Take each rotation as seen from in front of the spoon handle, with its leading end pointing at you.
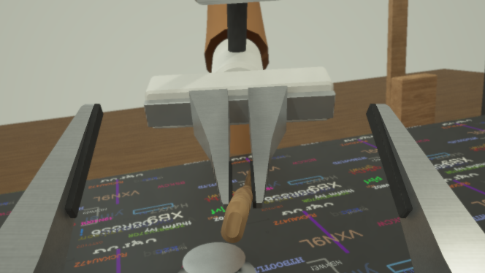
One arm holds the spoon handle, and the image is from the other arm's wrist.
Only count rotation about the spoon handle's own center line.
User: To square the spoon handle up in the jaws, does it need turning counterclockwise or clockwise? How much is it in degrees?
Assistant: 17 deg counterclockwise
